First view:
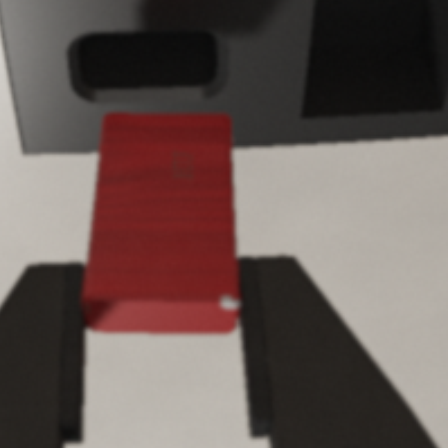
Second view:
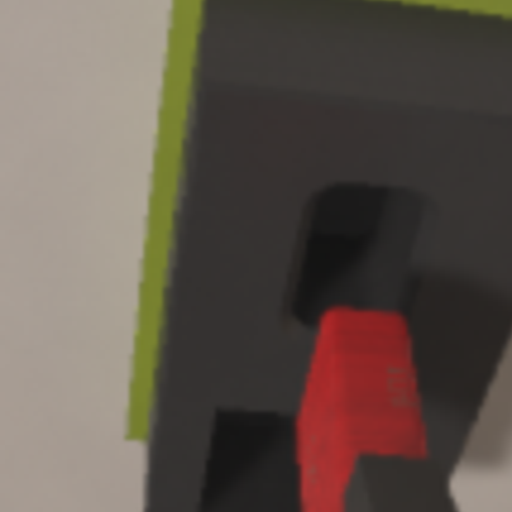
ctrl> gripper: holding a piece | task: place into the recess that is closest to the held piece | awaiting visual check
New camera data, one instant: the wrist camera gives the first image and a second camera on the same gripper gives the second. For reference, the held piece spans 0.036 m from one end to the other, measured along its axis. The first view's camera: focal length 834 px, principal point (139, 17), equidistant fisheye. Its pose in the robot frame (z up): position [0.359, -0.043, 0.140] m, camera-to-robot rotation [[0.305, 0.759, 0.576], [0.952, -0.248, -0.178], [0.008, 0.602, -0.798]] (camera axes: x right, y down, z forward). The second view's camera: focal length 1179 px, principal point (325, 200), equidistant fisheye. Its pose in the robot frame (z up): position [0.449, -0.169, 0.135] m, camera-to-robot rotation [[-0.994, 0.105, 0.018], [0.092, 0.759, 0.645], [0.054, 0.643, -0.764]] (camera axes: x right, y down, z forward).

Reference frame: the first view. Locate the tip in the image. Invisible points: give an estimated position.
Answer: (167, 131)
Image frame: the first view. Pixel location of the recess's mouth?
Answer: (148, 67)
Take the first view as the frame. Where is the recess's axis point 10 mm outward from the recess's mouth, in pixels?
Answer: (149, 106)
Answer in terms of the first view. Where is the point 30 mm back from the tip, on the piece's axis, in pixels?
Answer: (161, 284)
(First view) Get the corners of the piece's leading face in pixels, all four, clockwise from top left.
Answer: (104, 112), (228, 112), (227, 149), (108, 148)
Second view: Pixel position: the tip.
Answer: (349, 373)
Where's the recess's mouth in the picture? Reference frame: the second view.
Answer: (356, 271)
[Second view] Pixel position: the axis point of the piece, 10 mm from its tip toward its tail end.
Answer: (356, 438)
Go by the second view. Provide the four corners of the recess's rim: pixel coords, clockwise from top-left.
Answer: (321, 189), (432, 201), (387, 343), (288, 335)
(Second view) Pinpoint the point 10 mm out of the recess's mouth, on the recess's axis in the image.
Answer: (363, 330)
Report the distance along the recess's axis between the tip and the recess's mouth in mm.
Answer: 14.4 mm
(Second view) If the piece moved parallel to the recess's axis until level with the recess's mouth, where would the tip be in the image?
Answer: (341, 286)
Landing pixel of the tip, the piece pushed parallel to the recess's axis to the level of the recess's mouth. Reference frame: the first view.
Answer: (164, 73)
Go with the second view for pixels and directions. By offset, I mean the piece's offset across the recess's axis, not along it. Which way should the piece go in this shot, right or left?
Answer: It should go right.
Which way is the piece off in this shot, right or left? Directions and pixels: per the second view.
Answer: It's off to the left.
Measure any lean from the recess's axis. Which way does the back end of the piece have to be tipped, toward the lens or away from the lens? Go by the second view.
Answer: Away from the lens
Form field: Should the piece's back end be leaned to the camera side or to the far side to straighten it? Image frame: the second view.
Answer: The back end should be leaned 3° to the far side.
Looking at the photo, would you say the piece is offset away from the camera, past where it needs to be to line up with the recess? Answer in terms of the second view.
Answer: Yes
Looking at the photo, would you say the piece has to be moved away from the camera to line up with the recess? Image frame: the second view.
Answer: No
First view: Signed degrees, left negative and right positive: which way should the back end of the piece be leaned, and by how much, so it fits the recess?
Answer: +3°
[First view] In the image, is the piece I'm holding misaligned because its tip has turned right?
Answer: Yes
